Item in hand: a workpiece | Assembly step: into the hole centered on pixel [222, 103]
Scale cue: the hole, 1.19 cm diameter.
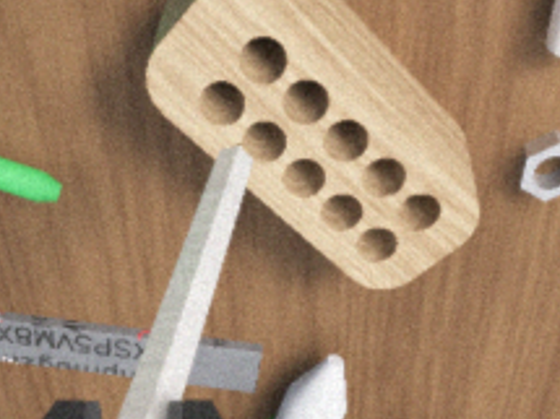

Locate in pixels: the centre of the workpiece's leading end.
x=240, y=144

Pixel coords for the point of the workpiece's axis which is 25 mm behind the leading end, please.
x=224, y=190

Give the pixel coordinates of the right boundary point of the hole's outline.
x=245, y=107

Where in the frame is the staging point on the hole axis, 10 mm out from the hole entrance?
x=218, y=123

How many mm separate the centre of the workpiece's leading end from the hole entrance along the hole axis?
23 mm

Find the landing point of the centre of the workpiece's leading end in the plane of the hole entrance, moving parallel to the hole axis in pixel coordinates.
x=246, y=98

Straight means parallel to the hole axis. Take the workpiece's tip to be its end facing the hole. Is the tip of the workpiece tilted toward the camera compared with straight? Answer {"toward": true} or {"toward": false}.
{"toward": false}

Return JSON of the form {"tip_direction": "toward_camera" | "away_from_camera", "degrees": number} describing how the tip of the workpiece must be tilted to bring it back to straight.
{"tip_direction": "toward_camera", "degrees": 6.5}

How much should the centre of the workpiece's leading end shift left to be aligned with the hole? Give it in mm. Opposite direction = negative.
6

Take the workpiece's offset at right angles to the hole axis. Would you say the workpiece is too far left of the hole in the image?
No

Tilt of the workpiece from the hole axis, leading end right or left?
Right

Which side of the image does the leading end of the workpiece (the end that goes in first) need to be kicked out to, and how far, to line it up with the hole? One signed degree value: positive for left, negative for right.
5.0°
